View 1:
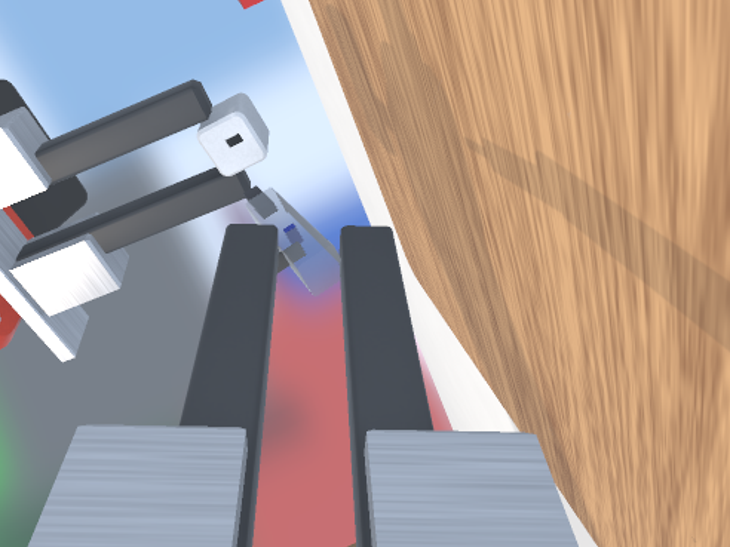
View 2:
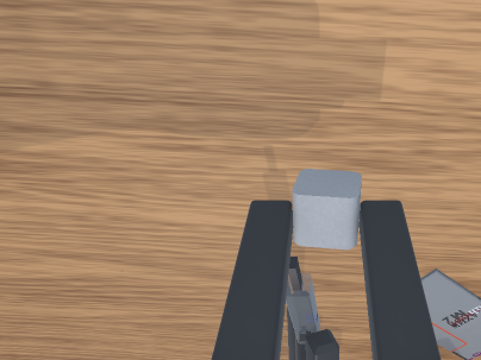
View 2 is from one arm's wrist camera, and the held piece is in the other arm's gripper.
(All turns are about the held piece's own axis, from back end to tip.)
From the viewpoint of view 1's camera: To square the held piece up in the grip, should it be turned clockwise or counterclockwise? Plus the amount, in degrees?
clockwise, 28 deg
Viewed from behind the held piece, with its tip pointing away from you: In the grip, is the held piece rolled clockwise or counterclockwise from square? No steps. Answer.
counterclockwise
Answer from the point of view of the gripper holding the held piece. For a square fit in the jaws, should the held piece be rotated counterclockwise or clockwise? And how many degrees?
clockwise, 28 deg
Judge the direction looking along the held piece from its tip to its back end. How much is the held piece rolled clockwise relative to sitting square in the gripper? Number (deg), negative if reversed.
+28
